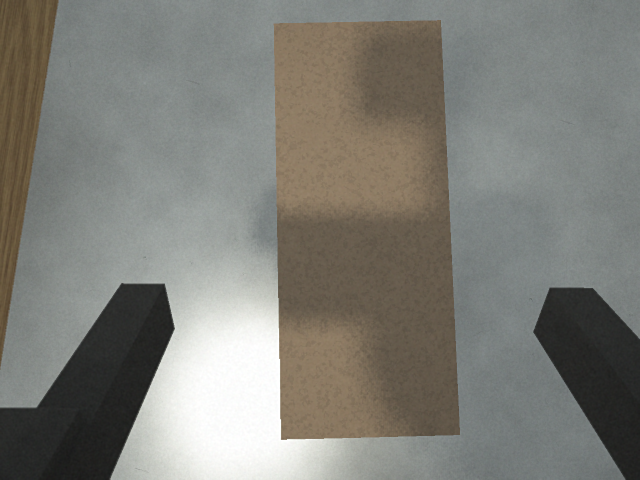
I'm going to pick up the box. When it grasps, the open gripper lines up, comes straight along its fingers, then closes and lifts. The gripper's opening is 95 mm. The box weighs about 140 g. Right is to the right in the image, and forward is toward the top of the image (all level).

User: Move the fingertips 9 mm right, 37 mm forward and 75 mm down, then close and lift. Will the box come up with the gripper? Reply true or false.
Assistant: false

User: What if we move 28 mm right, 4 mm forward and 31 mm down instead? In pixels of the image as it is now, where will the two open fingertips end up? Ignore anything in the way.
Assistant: (289, 284) and (575, 287)

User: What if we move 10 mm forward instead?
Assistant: (171, 269) and (539, 273)

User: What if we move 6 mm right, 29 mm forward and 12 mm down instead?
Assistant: (206, 203) and (534, 206)

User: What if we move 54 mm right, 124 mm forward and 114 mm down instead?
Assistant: (346, 61) and (518, 63)

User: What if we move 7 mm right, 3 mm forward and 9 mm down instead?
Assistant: (205, 293) and (547, 296)

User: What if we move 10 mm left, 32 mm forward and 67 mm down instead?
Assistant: (203, 216) and (428, 219)
